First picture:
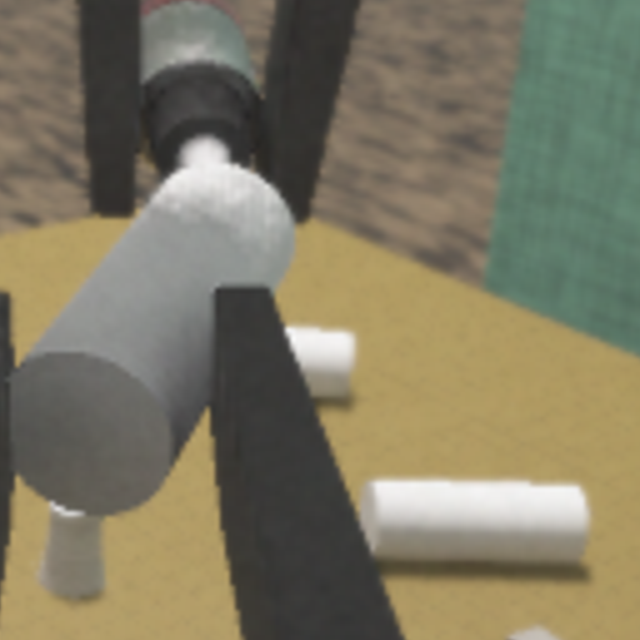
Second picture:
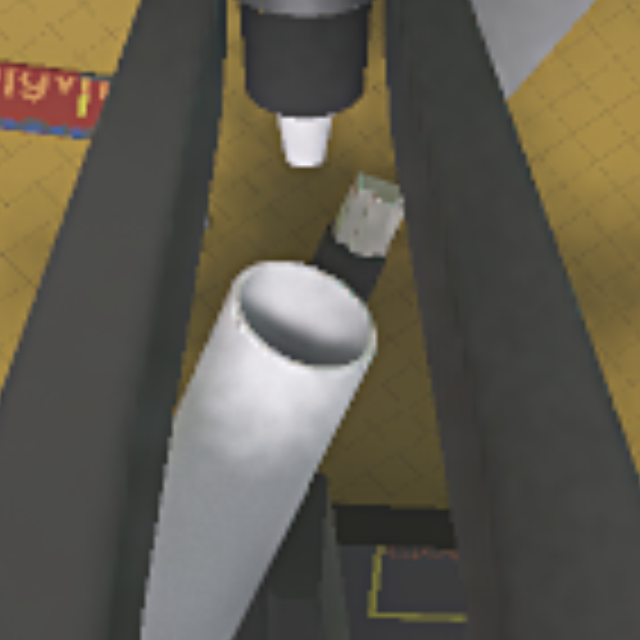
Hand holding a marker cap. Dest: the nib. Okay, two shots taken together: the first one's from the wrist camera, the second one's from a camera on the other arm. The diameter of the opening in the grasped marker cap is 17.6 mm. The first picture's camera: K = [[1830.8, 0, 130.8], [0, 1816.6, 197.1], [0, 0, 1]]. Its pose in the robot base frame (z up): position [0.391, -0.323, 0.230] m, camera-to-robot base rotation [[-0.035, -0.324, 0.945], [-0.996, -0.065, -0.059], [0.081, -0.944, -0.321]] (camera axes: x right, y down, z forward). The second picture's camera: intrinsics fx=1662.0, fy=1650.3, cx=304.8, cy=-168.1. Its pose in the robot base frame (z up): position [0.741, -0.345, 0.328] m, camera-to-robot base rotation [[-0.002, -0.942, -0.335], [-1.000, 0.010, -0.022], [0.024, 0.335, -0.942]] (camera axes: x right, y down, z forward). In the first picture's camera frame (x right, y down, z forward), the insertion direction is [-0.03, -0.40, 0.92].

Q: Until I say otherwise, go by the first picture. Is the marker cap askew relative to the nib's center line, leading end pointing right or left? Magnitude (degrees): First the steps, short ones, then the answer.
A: Leading end at [222, 232]
50 mm back along its center line: [94, 417]
If it were straight, that would be at [257, 430]
The difference has a component of 158.8 px left
At about 9.49 px/mm, that's 158.8 / 9.49 = 16.7 mm
Its back end leans asin(16.7 / 50) = 20° that way, so its leading end points right
Answer: 20 degrees right

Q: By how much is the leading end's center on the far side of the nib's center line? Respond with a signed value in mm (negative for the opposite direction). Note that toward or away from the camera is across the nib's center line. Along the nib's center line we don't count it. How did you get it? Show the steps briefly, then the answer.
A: The first picture: leading end at [222, 232], nib at [208, 188]
The second picture: leading end at [305, 314], nib at [305, 155]
Let g be the gap along the axis, d the offset away from the first picture's camera, and s the offset to the right in the first picture
s ≈ 0.7 mm
In the first picture it looks 6.0 mm out along the axis: 0.4 g + 0.92 d = 6.0
In the second picture it looks 19.9 mm out along the axis: 0.82 g - 0.56 d + 0.13 s = 19.9
Solving: g = 22.1 mm, d = -3.1 mm
Answer: -3.1

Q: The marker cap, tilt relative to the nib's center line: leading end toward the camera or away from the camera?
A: away

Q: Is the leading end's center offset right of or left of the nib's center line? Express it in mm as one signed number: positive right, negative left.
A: 0.7
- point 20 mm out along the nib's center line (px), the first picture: [219, 247]
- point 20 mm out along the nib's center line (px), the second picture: [305, 284]
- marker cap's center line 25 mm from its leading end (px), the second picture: [240, 452]
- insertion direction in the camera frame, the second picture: [0.00, -0.91, -0.41]
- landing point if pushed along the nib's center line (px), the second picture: [305, 170]
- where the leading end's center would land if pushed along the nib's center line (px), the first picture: [210, 167]
